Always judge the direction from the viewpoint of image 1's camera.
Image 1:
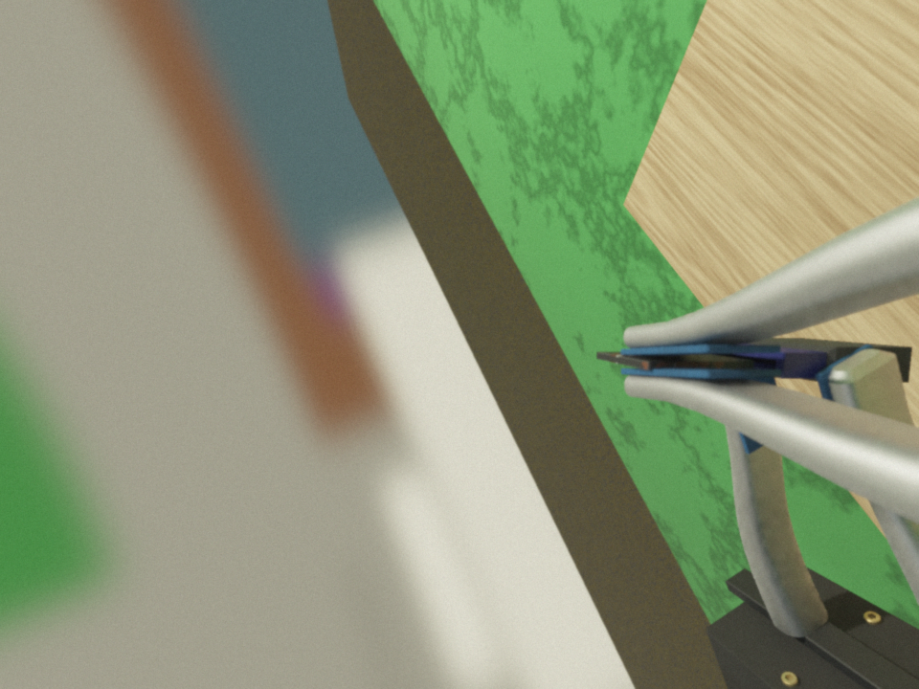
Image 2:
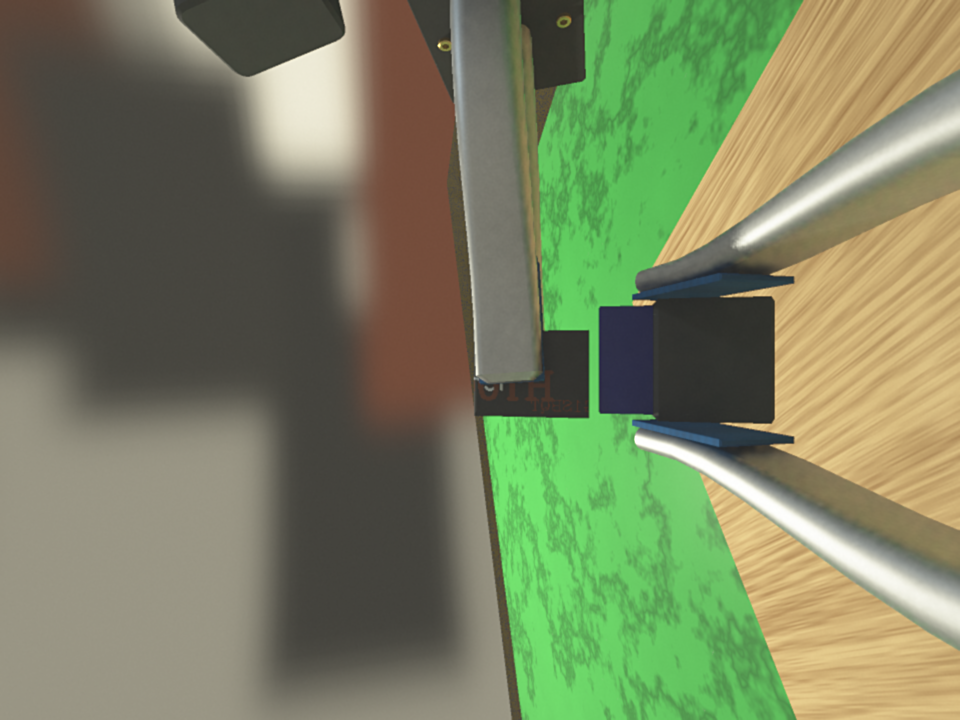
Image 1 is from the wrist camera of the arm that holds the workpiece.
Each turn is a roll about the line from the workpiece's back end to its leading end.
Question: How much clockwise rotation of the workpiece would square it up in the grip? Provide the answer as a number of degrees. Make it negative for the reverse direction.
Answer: -7
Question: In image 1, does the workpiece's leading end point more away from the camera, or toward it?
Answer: Away
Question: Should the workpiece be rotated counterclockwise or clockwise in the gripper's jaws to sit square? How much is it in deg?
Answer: Counterclockwise, 7°
